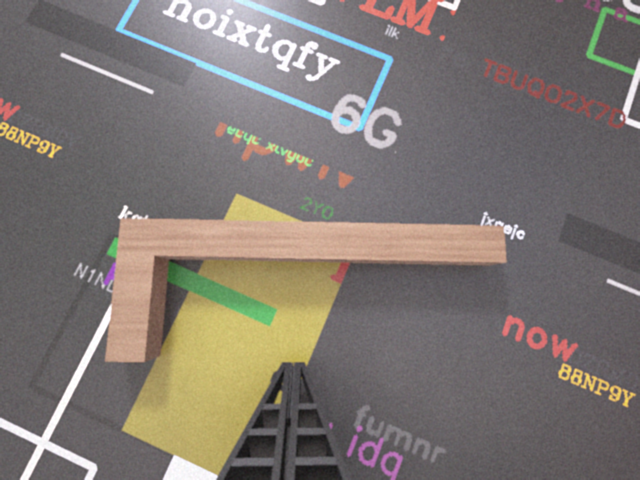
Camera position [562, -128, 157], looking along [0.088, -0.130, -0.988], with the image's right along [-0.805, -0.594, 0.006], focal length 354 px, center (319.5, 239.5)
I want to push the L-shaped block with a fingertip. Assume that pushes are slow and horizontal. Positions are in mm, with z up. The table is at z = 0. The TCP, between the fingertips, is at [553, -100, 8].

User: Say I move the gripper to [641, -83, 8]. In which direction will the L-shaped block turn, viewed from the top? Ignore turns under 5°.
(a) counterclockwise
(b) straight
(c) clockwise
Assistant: c
